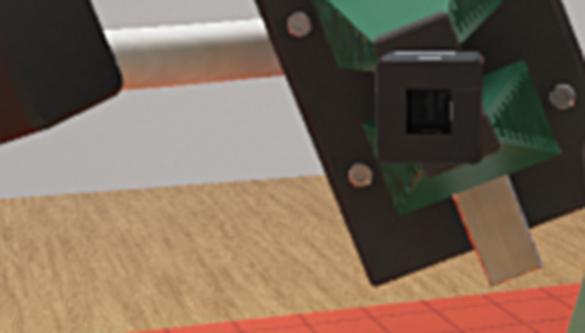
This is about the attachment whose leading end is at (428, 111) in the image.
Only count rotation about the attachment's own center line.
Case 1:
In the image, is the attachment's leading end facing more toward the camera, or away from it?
toward
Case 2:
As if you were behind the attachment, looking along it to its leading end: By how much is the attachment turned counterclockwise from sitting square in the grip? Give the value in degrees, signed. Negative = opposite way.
+21.3
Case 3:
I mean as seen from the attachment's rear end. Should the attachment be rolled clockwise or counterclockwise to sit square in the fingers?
clockwise
